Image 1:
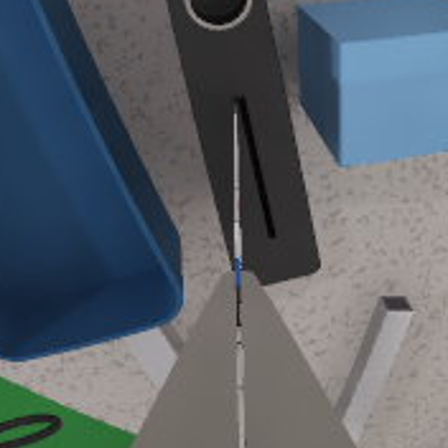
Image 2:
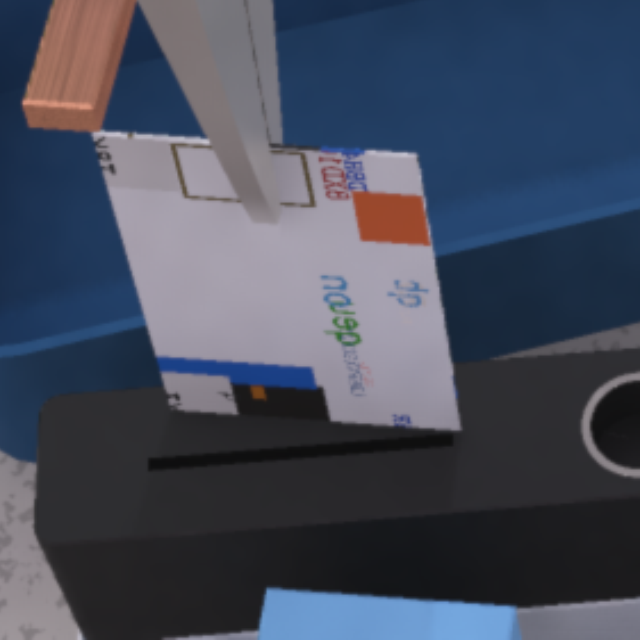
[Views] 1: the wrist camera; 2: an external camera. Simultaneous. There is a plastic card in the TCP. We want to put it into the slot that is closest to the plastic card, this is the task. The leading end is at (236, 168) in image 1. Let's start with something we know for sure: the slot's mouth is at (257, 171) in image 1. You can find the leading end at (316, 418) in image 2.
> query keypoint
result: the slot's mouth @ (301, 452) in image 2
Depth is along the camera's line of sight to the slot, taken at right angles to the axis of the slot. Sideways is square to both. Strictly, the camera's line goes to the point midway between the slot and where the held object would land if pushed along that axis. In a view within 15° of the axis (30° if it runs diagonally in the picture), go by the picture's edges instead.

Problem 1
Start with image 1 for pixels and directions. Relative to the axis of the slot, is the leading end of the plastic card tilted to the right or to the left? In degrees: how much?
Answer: right, 5°

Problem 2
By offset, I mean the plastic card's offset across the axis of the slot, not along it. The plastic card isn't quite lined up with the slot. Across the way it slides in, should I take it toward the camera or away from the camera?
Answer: away

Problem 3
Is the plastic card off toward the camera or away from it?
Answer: toward

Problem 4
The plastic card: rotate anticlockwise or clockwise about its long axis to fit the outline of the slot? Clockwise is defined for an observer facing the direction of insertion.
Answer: anticlockwise
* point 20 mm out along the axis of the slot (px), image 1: (265, 196)
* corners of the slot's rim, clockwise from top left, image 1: (236, 97), (244, 96), (276, 237), (269, 239)
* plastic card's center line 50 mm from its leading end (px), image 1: (238, 244)
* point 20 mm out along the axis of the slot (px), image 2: (286, 403)
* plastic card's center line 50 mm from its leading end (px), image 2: (282, 266)
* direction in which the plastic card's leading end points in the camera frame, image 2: [-0.03, 0.62, 0.78]
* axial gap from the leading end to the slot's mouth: 0.4 mm
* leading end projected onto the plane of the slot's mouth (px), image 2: (317, 419)
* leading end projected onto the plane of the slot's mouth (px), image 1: (236, 168)

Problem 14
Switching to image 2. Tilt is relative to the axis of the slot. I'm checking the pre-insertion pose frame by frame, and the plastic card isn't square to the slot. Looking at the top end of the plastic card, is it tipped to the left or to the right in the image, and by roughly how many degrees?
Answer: To the right, about 2°

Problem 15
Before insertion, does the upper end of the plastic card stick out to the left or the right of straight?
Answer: right

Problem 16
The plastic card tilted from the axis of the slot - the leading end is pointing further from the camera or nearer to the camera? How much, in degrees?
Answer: nearer, 5°

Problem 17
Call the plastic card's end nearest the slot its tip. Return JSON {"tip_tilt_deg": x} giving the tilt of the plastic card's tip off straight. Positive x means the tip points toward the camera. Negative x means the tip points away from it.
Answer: {"tip_tilt_deg": 5}
